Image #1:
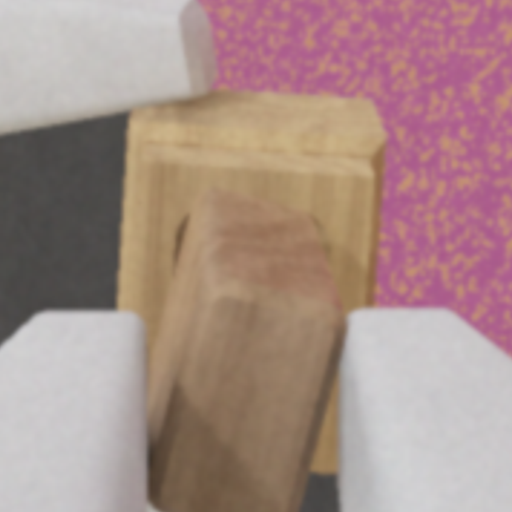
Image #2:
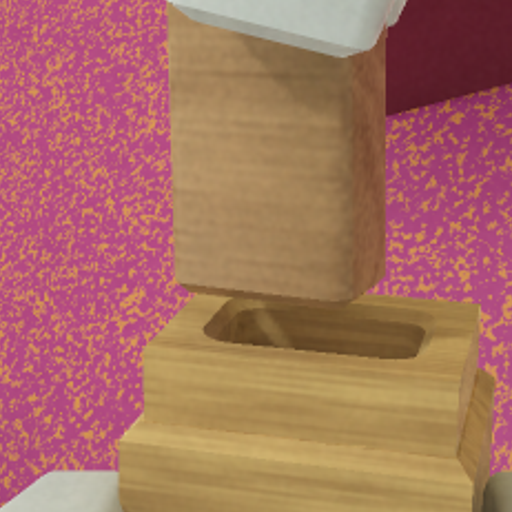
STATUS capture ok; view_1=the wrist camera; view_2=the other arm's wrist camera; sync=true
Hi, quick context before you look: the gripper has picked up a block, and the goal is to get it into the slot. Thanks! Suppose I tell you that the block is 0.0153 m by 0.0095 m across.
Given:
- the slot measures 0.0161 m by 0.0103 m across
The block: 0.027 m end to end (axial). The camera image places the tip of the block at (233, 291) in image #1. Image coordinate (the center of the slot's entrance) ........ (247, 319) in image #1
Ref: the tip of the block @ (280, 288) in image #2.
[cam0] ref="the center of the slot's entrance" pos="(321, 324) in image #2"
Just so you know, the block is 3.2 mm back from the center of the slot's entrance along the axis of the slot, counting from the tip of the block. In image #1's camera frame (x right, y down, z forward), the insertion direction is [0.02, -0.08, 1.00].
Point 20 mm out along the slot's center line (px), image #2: (329, 79)

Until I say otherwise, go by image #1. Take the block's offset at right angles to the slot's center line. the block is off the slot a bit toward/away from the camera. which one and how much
toward, 3.3 mm

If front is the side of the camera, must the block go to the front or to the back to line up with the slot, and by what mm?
To the back, 3.3 mm.
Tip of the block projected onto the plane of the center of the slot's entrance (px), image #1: (233, 278)
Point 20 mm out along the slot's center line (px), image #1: (249, 420)

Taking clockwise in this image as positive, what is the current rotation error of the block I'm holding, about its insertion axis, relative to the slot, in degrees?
+12°
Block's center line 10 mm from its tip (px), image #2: (278, 164)
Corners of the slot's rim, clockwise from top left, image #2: (242, 296), (429, 314), (412, 357), (207, 336)

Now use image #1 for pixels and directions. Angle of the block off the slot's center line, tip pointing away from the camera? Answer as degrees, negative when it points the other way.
2

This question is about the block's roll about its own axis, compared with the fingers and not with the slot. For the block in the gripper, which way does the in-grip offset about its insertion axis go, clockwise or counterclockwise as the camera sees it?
clockwise
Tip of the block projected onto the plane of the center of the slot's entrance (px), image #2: (279, 326)
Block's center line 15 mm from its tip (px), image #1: (240, 354)

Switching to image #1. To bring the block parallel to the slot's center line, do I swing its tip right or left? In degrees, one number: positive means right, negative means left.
2

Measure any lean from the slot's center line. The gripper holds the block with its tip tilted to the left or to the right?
The tip is tilted to the left.

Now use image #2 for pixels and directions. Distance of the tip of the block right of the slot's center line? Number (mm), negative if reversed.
-3.4

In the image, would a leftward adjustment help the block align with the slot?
No

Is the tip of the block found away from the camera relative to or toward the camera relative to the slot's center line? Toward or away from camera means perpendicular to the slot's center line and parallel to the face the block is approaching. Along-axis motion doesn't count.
Toward

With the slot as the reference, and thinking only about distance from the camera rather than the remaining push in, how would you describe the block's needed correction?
Further from the camera
